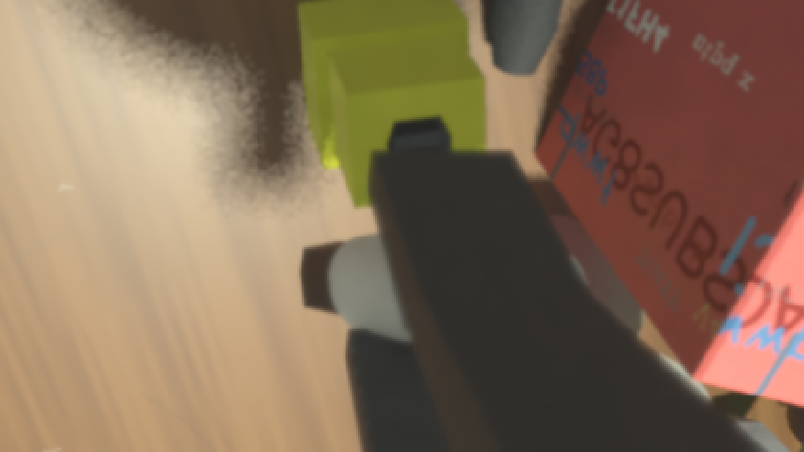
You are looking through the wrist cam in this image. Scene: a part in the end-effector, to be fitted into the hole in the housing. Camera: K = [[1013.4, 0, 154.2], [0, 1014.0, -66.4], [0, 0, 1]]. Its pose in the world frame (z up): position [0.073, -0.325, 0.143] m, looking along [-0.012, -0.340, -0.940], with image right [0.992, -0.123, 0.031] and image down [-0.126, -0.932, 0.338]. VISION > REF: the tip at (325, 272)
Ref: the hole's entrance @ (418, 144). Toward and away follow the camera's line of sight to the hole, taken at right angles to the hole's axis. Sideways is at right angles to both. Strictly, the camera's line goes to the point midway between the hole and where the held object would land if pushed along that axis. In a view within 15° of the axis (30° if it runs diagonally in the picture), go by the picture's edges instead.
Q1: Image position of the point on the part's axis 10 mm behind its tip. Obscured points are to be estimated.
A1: (366, 278)
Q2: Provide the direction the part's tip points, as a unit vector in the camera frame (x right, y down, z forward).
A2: [-0.34, 0.23, 0.91]
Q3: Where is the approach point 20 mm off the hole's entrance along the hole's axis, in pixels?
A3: (467, 236)
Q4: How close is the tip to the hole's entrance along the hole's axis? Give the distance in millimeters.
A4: 7 mm
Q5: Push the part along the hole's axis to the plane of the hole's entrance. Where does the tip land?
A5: (315, 237)
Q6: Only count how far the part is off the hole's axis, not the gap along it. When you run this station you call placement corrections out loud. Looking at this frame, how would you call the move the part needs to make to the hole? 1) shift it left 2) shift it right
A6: 2
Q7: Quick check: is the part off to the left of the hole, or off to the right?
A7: It's off to the left.
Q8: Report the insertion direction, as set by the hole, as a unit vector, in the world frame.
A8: [0.00, 0.00, -1.00]
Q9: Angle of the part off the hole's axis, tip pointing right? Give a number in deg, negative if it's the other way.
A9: -30
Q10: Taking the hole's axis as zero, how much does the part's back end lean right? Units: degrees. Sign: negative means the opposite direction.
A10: 30
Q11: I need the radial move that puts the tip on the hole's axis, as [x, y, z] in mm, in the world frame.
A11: [14.8, 12.8, 0.0]
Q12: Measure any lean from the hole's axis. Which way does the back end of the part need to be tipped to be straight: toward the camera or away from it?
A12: The back end needs to be tipped away from the camera.
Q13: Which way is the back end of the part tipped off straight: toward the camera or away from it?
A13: The back end is tipped toward the camera.
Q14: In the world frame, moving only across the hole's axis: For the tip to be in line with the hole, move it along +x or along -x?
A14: +x
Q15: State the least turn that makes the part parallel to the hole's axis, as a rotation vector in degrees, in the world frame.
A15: [30, -23, 0]
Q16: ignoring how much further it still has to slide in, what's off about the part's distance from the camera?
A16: it's too far
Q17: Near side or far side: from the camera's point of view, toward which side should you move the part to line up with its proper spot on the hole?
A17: Near side
